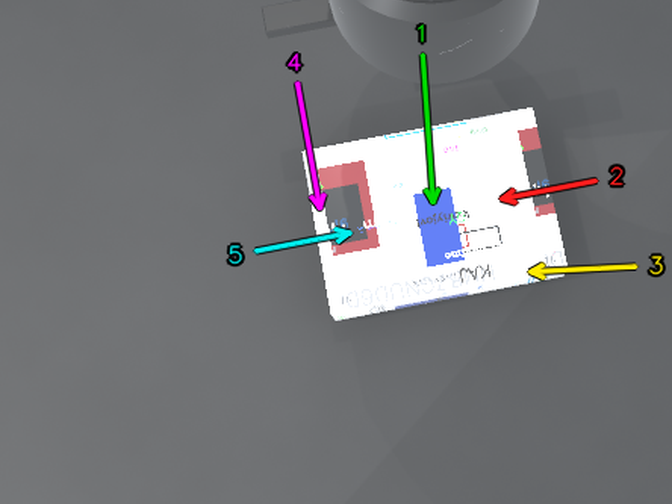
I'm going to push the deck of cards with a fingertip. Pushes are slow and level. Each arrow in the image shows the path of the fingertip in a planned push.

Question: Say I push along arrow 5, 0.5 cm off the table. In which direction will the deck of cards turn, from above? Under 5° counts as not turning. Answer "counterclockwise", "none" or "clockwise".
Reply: none
